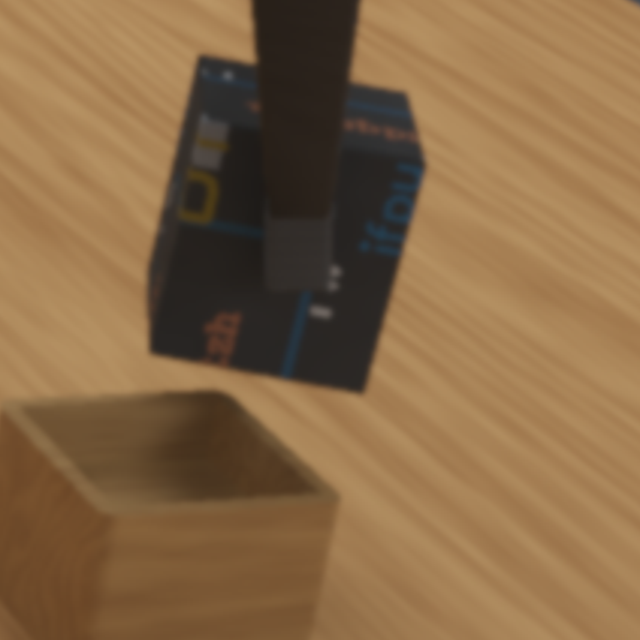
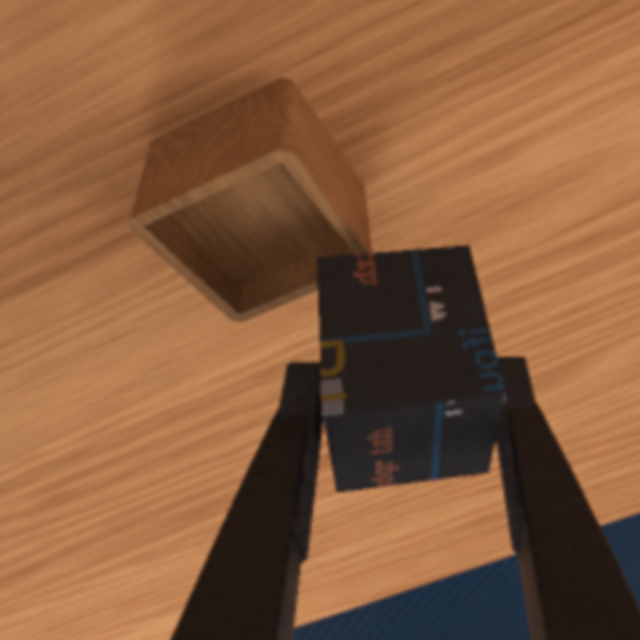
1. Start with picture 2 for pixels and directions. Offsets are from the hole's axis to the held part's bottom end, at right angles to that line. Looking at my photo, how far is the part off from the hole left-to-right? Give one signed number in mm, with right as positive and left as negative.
+29 mm

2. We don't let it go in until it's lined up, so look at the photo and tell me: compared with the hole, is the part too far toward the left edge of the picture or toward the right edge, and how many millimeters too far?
Toward the right edge, 29 mm

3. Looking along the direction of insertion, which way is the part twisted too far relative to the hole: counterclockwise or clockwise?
clockwise

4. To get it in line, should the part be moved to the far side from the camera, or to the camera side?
To the camera side, 10 mm.

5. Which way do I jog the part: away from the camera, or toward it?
toward

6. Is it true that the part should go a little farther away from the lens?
No

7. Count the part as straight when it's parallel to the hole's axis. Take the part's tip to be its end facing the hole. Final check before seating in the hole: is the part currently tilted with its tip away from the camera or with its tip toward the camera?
It is tilted with its tip 3° toward the camera.

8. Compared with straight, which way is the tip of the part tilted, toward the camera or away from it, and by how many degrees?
Toward the camera, 3°

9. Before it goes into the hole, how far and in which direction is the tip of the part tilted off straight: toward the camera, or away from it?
3° toward the camera
